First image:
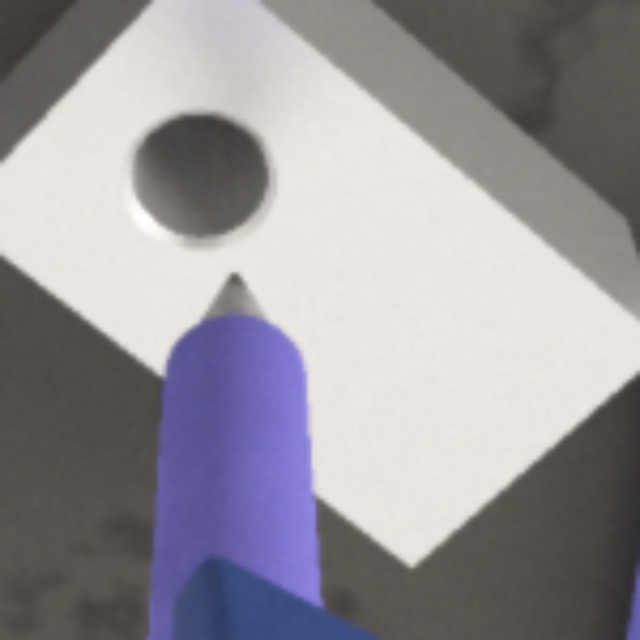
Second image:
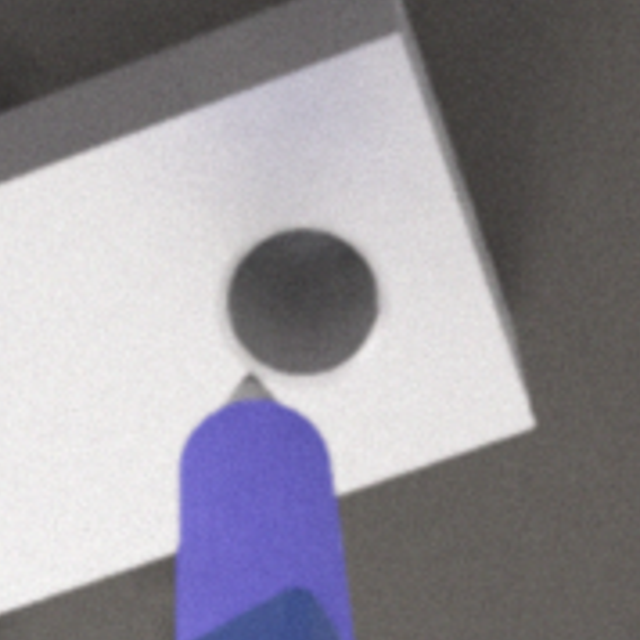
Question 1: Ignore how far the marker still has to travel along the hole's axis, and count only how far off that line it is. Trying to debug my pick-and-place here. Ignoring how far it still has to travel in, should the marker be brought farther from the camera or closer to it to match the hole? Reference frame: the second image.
Closer
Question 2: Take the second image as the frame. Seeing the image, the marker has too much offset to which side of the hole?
The left
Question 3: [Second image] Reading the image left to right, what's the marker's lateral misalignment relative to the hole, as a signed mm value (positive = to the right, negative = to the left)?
-4.6 mm
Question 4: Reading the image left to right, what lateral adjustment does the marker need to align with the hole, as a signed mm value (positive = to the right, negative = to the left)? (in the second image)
+4.6 mm
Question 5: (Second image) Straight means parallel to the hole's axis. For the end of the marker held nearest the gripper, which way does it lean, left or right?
right
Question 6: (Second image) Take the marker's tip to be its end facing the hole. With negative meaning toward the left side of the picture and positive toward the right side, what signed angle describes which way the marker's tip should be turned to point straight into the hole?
+2°
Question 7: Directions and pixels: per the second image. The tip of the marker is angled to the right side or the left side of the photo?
It is angled to the left side.
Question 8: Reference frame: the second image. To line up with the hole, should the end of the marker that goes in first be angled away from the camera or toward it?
away
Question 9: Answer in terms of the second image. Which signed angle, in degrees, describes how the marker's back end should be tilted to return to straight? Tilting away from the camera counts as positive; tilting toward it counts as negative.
-2°
